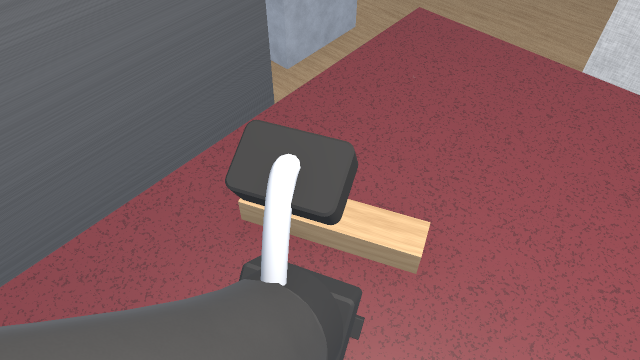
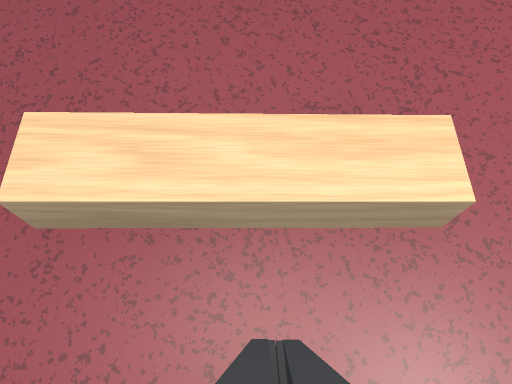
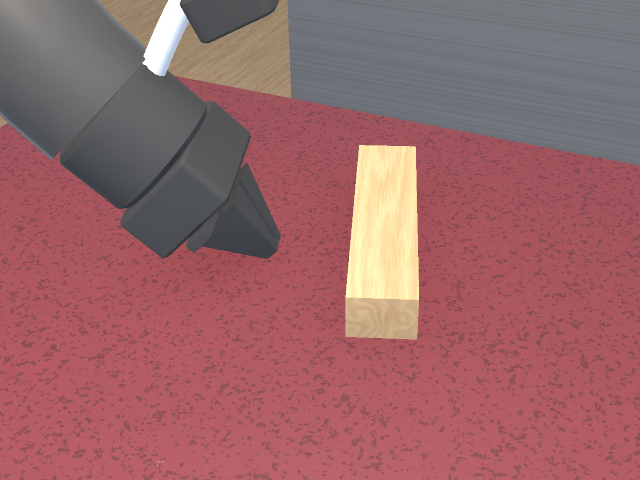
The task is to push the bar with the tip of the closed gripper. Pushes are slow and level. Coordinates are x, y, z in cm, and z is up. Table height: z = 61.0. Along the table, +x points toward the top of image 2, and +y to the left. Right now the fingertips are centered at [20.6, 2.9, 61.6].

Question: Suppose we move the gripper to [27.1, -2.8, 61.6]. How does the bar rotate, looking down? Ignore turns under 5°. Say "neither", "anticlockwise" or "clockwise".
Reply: anticlockwise
